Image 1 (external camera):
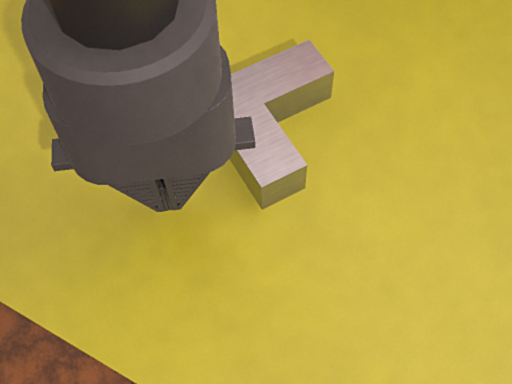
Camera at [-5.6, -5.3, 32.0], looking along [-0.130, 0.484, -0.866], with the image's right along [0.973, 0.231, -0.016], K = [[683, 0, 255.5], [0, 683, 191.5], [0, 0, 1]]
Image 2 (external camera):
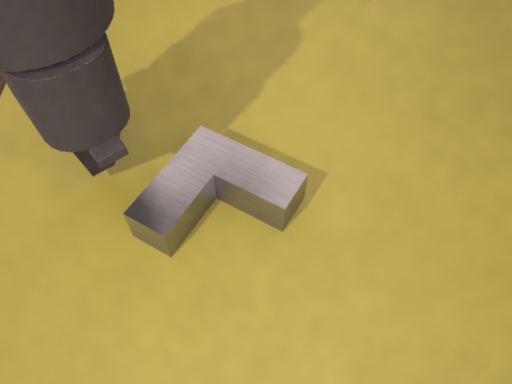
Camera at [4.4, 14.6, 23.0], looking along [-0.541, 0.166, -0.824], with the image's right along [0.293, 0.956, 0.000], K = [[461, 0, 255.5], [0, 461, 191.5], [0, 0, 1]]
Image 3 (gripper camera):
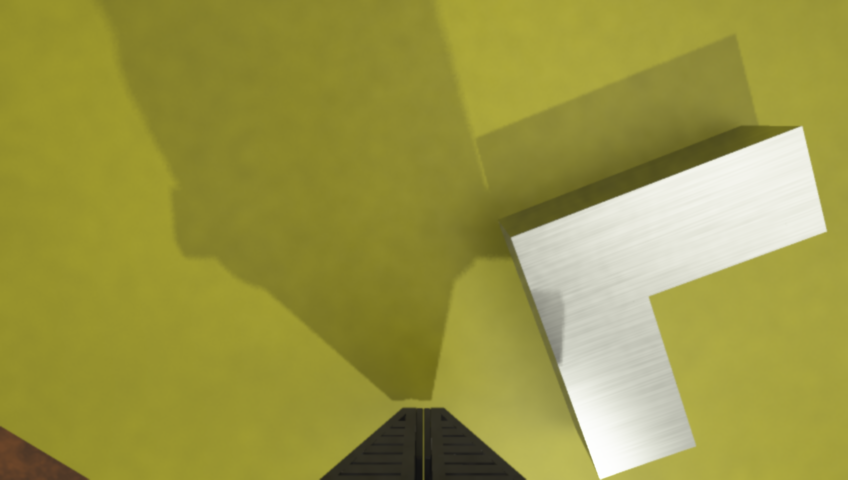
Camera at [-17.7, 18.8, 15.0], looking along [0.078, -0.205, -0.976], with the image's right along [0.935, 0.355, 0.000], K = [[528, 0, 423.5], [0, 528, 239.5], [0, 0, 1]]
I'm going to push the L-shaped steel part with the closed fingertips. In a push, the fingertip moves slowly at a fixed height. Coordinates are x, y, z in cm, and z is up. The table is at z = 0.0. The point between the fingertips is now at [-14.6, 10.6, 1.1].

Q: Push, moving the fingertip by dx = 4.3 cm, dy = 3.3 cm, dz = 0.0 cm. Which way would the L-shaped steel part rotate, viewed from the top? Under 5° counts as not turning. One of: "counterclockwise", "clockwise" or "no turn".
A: counterclockwise
